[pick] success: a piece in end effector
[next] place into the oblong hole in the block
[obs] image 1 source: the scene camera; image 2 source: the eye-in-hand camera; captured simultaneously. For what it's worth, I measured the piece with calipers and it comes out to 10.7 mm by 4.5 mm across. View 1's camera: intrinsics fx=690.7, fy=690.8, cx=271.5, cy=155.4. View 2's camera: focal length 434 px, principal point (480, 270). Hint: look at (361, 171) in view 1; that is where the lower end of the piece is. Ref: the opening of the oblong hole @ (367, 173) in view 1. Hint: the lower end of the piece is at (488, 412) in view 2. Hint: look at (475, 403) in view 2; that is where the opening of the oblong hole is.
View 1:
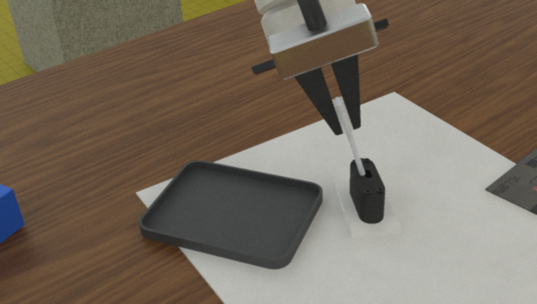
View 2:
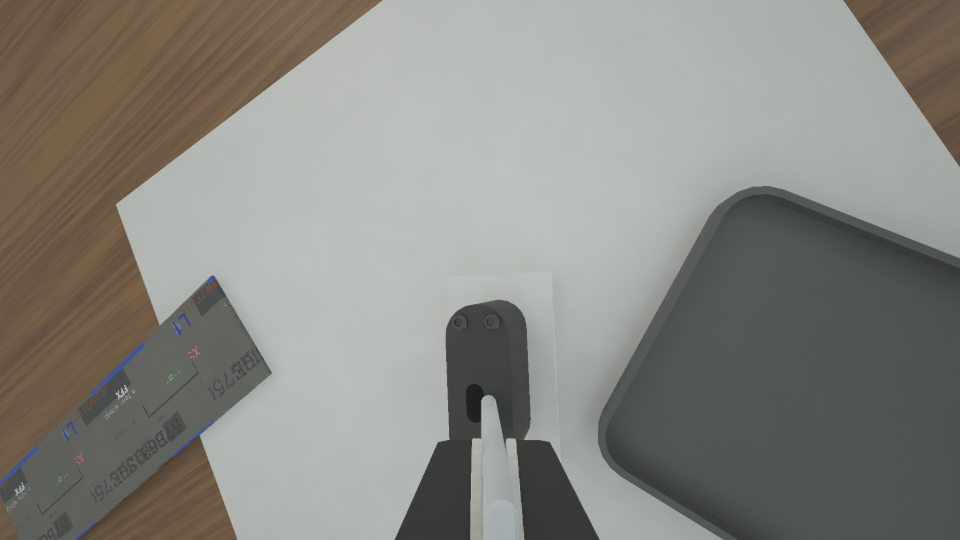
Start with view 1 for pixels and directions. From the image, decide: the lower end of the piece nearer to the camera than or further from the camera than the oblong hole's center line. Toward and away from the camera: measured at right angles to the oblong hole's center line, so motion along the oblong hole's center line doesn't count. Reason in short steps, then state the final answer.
View 1: tip at (361, 171), oblong hole at (367, 173)
View 2: tip at (488, 412), oblong hole at (475, 403)
Let g be the gap along the axis, d the offset away from view 1's camera, and s the offset to the right in view 1
s ≈ -5.0 mm
In view 1 it looks 1.4 mm out along the axis: 0.81 g + 0.59 d = 1.4
In view 2 it looks 4.8 mm across the axis (down is positive): 0.54 d - 0.84 s = 4.8
Solving: g = 0.9 mm, d = 1.1 mm
So: further

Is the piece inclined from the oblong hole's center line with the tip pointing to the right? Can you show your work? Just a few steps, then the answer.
Tip at (361, 171)
50 mm back along its center line: (347, 128)
If it were straight, that would be at (363, 121)
The difference has a component of 15.8 px to the left
At about 1.26 px/mm, that's 15.8 / 1.26 = 12.5 mm
Its rear end leans asin(12.5 / 50) = 14° that way, so its tip points to the right
So: yes

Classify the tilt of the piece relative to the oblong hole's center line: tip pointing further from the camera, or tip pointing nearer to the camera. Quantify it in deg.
10° further
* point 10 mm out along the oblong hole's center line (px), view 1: (368, 164)
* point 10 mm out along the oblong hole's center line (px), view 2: (465, 412)
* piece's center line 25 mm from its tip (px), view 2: (490, 433)
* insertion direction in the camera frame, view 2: [0.28, 0.02, 0.96]
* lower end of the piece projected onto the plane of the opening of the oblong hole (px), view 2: (489, 411)
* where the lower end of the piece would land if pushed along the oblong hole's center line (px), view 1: (361, 172)

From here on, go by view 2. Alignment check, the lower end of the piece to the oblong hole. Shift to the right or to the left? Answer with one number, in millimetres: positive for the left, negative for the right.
+4.6

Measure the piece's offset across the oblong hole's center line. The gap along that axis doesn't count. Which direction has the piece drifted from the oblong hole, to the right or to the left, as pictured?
It has drifted to the right.
